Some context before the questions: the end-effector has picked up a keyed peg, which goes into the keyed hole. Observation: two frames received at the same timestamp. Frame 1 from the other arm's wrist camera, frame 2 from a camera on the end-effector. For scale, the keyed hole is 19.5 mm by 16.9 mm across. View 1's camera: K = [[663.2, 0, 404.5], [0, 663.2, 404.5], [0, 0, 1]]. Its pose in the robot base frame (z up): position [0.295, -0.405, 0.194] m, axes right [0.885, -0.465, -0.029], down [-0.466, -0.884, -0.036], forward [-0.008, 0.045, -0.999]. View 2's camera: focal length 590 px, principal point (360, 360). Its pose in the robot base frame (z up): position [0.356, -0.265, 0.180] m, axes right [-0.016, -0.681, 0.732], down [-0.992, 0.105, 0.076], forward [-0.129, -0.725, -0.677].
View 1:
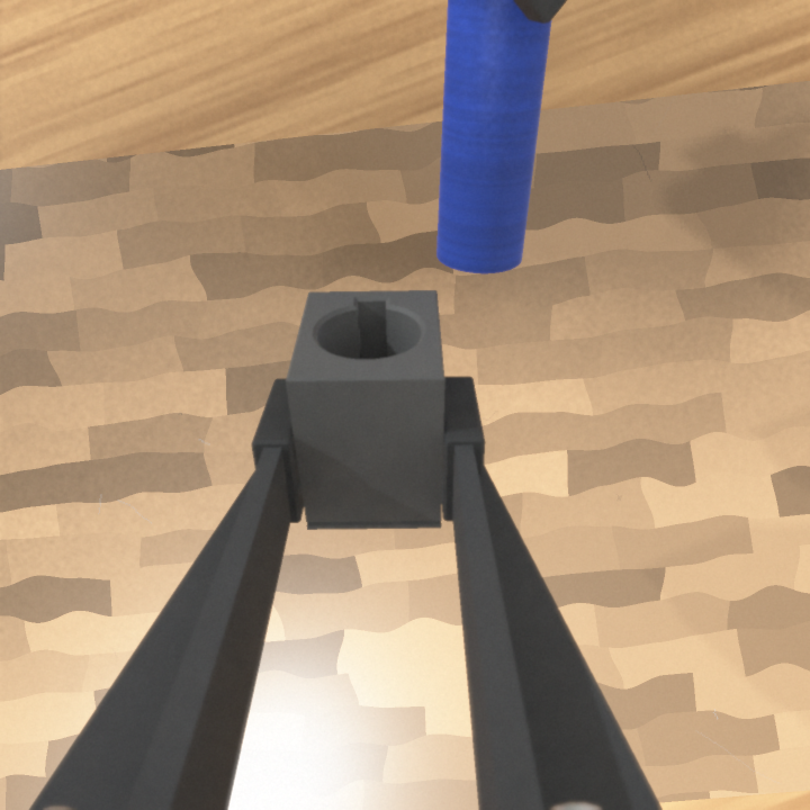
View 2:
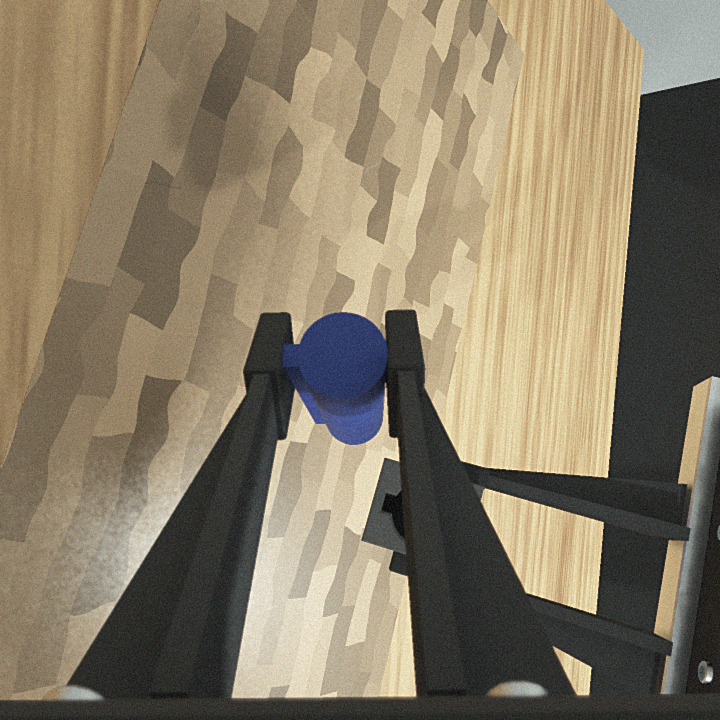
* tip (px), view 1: (479, 255)
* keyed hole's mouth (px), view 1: (369, 329)
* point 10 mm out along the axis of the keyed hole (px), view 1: (366, 271)
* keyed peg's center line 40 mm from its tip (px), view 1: (499, 12)
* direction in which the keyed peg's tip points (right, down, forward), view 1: [-0.01, 0.81, 0.58]
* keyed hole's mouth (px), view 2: (423, 513)
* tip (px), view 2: (354, 415)
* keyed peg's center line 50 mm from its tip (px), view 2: (345, 369)
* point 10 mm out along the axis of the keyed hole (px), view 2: (426, 513)
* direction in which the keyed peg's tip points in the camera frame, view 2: [0.02, 0.27, 0.96]
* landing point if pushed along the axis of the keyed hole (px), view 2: (354, 416)
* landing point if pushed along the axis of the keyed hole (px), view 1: (478, 262)
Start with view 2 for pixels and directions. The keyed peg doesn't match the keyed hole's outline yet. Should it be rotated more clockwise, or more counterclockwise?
It should be rotated more clockwise.
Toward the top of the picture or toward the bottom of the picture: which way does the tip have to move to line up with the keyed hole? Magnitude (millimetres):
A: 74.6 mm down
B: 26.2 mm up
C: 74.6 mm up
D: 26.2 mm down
D
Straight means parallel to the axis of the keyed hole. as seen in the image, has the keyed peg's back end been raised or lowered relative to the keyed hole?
it's been raised.
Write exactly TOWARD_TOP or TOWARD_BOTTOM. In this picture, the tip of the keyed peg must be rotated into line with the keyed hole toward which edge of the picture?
TOWARD_TOP
